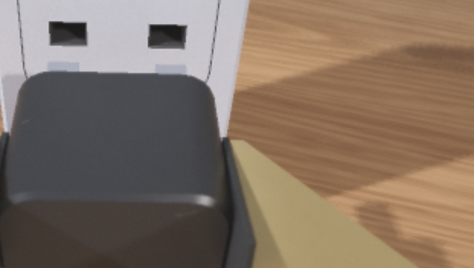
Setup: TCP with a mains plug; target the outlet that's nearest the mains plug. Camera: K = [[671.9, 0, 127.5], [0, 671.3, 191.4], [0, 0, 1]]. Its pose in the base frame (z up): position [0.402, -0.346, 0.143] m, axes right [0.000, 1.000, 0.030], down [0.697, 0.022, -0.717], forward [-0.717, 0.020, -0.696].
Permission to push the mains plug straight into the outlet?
Yes. It's lined up and straight, so slide it straight in.

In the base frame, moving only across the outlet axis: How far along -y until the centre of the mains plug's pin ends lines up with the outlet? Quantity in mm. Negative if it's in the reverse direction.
0.0

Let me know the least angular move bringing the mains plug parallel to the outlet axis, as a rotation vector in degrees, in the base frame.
[0, 0, 0]

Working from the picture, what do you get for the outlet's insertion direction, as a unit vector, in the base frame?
[-1.00, 0.00, 0.00]

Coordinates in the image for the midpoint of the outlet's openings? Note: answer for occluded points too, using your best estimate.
(117, 35)

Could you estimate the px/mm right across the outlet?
4.5

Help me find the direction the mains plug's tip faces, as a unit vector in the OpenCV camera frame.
[0.00, -0.70, 0.72]

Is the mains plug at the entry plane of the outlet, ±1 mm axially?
no

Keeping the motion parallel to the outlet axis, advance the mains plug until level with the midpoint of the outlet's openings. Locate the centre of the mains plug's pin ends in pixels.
(117, 35)

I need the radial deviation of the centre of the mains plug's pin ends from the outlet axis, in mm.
0.0

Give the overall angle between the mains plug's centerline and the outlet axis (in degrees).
0
